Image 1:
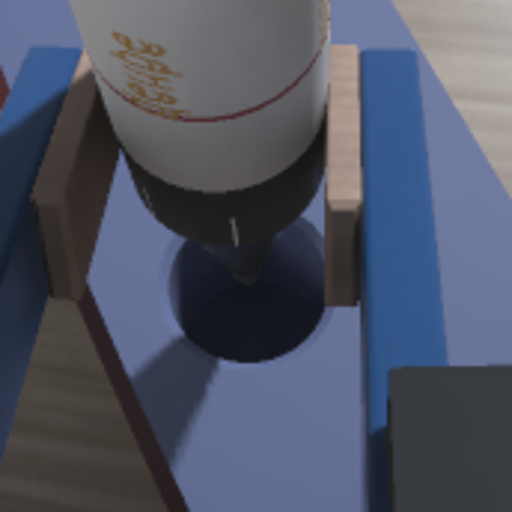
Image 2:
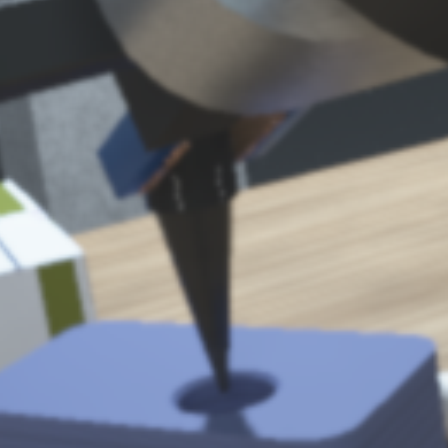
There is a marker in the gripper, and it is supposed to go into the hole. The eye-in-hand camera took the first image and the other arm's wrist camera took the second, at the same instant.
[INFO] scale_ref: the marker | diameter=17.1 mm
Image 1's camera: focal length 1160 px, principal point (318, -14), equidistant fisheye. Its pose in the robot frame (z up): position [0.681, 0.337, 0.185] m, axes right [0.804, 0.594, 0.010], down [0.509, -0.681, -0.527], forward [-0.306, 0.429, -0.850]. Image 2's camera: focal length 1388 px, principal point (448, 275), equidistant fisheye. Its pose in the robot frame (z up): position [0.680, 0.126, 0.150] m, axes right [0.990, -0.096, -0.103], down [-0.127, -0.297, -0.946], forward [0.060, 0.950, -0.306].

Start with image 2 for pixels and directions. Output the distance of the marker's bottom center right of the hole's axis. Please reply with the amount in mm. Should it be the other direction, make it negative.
0
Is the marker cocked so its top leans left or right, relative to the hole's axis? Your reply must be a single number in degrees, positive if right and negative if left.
0
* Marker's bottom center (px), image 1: (248, 279)
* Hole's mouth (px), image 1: (247, 283)
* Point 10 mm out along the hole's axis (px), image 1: (243, 255)
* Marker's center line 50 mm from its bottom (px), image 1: (216, 84)
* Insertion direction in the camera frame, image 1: [-0.01, 0.53, 0.85]
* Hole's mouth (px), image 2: (225, 391)
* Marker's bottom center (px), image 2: (224, 390)
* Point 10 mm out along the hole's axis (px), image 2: (216, 341)
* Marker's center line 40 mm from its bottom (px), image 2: (189, 181)
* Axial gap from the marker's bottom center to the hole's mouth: 0 mm
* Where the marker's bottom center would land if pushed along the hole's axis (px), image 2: (224, 391)
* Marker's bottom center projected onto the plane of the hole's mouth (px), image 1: (248, 279)
